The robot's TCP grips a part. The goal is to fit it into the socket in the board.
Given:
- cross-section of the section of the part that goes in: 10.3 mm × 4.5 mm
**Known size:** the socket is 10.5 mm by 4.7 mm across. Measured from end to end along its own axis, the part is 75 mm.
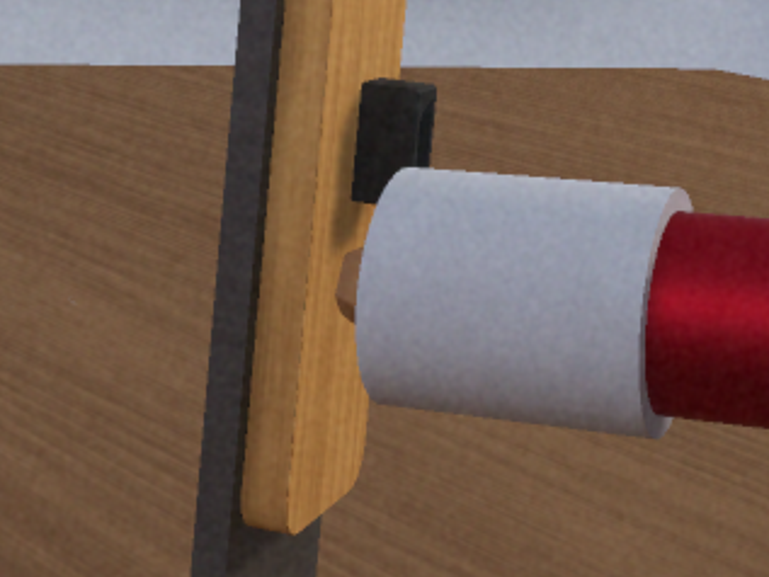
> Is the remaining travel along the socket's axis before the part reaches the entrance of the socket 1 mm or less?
Yes
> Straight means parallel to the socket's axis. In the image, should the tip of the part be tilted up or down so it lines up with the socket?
up
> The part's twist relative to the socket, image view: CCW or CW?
CW
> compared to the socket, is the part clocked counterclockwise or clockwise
clockwise
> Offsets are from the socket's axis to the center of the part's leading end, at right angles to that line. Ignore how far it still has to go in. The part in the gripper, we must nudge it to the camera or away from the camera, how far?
Away from the camera, 24.1 mm.
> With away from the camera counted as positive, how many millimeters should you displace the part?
24.1 mm
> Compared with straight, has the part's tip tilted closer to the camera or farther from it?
Farther from the camera.
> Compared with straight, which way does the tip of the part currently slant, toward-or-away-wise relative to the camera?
Away from the camera
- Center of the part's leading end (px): (344, 279)
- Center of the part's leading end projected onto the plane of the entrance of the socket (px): (341, 279)
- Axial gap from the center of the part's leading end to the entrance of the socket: 0.0003 m
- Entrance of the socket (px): (423, 146)
